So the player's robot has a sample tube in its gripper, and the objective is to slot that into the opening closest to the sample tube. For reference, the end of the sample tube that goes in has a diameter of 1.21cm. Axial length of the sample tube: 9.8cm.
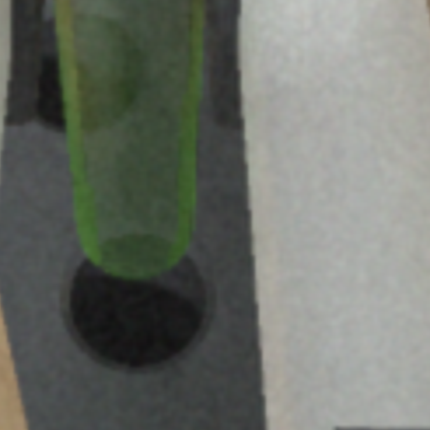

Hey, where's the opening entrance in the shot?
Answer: [137, 295]
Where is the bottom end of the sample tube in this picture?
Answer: [135, 224]
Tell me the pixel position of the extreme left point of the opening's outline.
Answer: [69, 297]
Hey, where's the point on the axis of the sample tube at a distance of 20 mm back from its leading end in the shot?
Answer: [133, 151]
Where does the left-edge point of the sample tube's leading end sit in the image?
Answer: [82, 226]
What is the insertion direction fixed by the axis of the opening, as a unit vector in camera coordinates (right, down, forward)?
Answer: [0.02, 0.50, 0.87]
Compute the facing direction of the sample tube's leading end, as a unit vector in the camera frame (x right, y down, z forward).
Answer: [0.02, 0.50, 0.87]
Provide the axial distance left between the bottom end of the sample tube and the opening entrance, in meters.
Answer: 0.0100
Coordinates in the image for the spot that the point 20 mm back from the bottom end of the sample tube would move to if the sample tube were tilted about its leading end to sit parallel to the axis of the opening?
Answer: [133, 151]
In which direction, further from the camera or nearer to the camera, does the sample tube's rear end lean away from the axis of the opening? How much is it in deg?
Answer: 0°
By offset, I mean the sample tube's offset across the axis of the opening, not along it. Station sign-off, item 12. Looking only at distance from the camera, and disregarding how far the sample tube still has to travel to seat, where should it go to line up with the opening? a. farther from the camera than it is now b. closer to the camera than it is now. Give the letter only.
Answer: b
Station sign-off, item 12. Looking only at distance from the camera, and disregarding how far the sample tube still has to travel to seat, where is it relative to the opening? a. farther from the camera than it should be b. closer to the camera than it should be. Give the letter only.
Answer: a
